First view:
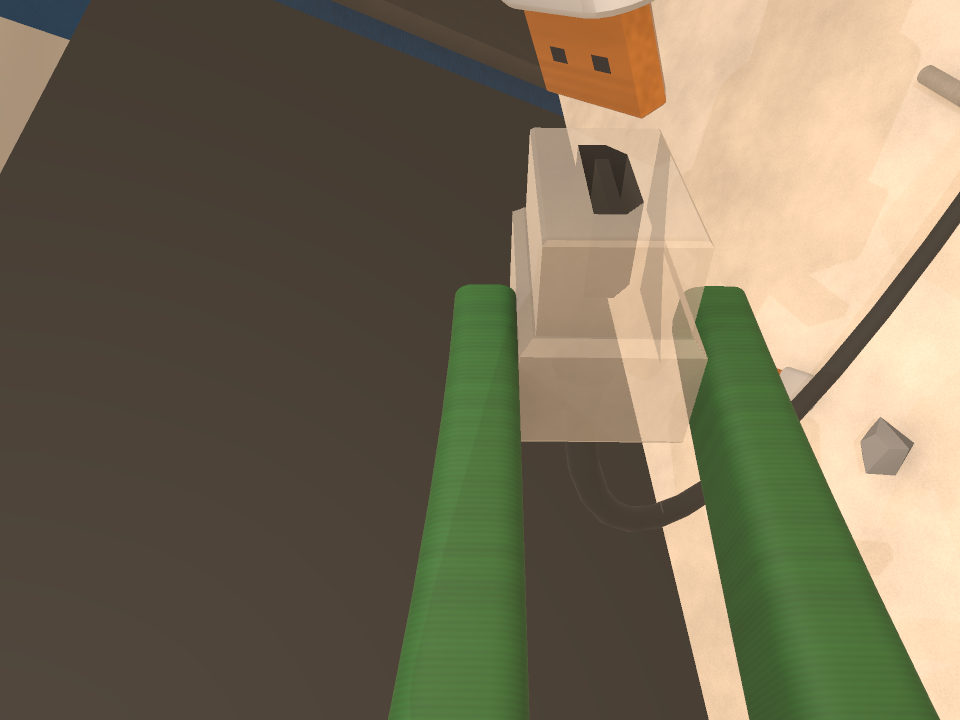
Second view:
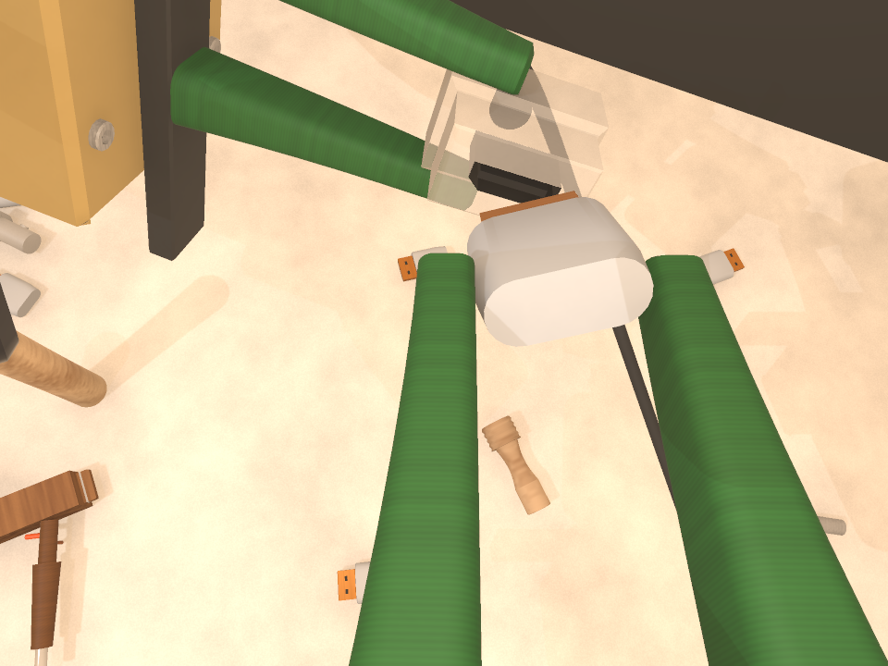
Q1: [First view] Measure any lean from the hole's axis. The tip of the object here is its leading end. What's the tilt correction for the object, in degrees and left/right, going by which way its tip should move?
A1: 19.0° left
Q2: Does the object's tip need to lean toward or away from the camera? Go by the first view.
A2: It needs to lean toward the camera.
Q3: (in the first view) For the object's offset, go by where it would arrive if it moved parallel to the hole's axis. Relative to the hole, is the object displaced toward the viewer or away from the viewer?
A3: Away from the viewer
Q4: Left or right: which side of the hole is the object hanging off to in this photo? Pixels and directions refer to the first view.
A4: left
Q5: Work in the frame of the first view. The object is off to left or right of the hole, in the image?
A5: Left
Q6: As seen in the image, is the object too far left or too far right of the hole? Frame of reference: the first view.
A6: Too far left
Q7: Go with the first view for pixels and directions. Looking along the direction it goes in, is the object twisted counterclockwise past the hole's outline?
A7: Yes.
